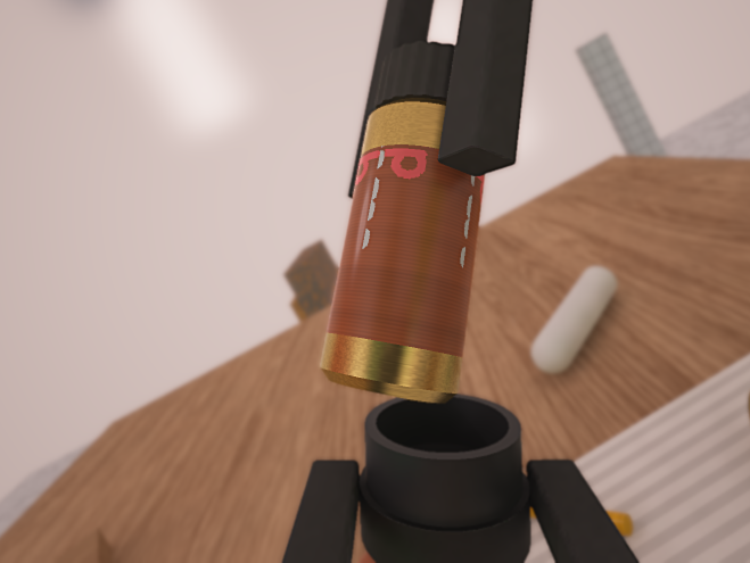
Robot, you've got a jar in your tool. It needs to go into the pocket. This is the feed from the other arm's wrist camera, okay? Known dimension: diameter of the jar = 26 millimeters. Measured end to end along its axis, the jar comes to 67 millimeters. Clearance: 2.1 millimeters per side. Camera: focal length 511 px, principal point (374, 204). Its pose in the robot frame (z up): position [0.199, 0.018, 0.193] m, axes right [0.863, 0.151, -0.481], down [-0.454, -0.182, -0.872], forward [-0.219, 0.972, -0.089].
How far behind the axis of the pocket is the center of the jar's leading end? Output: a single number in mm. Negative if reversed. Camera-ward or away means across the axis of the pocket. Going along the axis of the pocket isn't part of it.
-23.9
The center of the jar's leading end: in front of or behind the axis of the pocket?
In front
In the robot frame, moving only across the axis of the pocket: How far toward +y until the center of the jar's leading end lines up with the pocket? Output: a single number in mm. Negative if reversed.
24.4
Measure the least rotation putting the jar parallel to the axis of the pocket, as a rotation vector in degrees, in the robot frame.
[17, -9, -6]
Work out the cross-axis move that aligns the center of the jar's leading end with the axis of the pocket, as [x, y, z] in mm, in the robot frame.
[6.1, 24.4, -7.9]
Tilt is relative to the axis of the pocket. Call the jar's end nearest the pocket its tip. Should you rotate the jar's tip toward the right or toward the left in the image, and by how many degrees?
Toward the right, 10°
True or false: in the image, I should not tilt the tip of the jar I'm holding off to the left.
True
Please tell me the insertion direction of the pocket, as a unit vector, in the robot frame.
[-0.43, -0.18, -0.88]
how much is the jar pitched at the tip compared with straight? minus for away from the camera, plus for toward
+17°
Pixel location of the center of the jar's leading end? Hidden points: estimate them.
(386, 390)
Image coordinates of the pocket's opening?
(441, 420)
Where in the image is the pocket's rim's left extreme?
(375, 420)
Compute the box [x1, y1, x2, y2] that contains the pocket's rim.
[376, 396, 508, 452]
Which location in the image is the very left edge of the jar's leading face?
(328, 379)
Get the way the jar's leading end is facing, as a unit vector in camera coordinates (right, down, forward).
[-0.17, 0.95, -0.27]
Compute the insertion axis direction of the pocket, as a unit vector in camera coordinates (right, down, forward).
[0.03, 1.00, 0.00]
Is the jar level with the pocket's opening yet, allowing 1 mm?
No
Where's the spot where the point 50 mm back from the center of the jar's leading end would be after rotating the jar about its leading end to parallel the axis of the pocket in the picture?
(379, 119)
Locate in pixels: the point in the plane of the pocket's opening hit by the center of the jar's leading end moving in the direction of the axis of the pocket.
(388, 475)
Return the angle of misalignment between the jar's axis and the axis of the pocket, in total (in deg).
20°
